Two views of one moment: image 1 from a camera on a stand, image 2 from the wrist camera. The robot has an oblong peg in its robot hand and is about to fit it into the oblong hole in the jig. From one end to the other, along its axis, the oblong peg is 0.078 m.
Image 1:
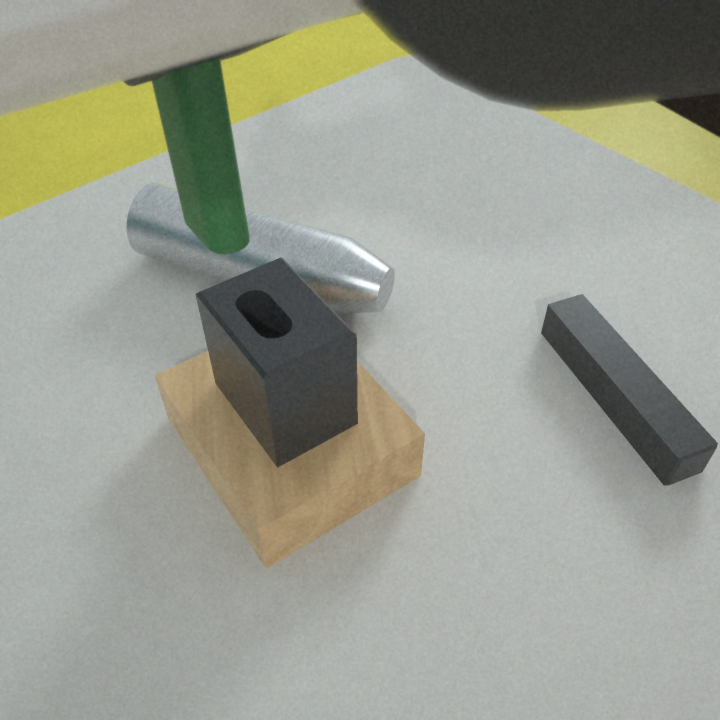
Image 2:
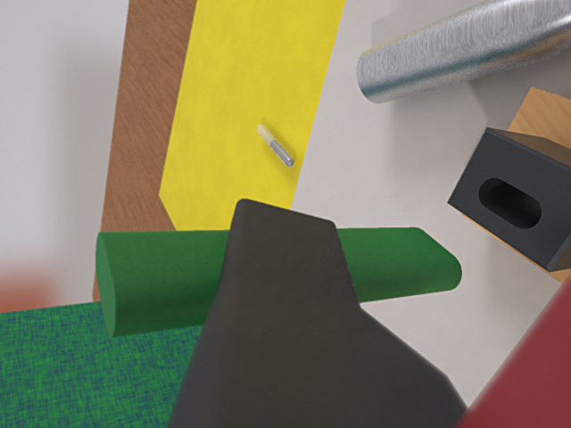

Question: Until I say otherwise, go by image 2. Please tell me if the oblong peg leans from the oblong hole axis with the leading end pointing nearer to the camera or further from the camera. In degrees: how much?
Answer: 2° nearer
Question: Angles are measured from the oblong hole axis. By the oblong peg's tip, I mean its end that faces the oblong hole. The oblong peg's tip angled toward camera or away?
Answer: toward
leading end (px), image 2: (429, 257)
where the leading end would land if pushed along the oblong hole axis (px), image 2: (509, 248)
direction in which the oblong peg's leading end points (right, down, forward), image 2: [0.85, 0.01, 0.53]
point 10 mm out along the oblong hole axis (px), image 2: (490, 202)
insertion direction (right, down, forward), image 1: [0.01, 0.68, 0.73]
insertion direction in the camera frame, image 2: [0.83, -0.01, 0.56]
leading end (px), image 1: (216, 229)
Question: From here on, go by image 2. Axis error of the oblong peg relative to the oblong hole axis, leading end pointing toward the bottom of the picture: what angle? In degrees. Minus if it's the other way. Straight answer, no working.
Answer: +1
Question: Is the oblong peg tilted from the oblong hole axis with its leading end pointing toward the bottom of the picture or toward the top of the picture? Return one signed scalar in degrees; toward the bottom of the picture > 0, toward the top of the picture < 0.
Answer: +1
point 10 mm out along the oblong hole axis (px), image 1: (259, 286)
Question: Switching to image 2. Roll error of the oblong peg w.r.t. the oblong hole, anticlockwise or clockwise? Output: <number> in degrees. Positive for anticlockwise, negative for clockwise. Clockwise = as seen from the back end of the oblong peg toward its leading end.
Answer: 0
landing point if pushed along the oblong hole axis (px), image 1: (238, 348)
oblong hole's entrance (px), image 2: (508, 202)
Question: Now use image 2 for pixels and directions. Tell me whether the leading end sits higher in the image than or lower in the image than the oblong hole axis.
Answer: lower
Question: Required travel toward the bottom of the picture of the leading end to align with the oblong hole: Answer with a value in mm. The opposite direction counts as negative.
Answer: -14.3
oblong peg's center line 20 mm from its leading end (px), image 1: (200, 148)
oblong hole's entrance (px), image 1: (263, 313)
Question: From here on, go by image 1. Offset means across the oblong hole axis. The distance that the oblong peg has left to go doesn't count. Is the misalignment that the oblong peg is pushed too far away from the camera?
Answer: No
